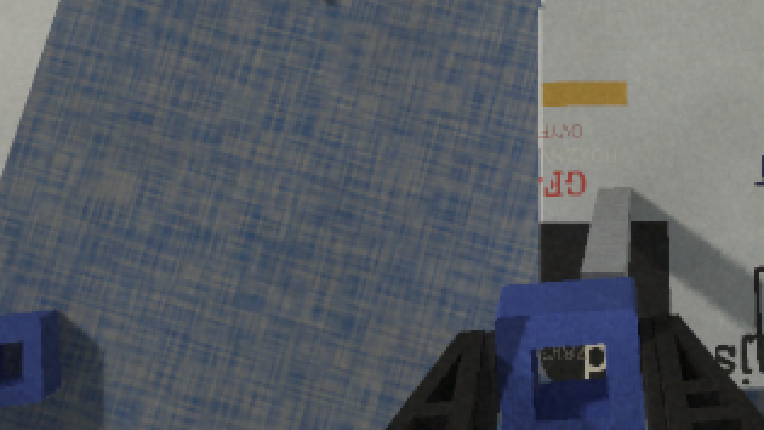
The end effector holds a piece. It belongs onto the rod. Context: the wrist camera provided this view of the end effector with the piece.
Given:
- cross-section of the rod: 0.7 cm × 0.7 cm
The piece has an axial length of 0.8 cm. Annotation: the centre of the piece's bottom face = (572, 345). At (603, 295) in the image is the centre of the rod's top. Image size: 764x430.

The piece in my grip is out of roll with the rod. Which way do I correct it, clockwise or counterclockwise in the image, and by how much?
Clockwise, by 3°.
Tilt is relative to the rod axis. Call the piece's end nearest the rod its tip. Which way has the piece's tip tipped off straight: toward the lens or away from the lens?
Toward the lens, by 11°.
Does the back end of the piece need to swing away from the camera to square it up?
No
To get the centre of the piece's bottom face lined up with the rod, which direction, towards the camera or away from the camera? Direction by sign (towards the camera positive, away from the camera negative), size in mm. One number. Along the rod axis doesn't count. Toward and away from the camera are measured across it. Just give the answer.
-3.7
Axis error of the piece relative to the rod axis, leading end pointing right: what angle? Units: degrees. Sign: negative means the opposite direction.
-4
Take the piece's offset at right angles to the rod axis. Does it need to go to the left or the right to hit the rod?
right
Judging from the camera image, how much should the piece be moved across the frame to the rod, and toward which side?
3.2 mm toward the right
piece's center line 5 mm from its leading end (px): (570, 368)
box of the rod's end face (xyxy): [580, 271, 625, 319]
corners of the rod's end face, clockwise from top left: (580, 272), (624, 271), (625, 318), (581, 319)
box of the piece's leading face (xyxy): [500, 275, 644, 416]
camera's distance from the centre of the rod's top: 19.5 cm
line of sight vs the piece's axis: 30°
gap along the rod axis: 35.6 mm
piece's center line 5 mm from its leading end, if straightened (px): (569, 360)
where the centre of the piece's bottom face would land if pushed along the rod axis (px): (587, 267)
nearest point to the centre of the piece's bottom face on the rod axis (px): (592, 381)
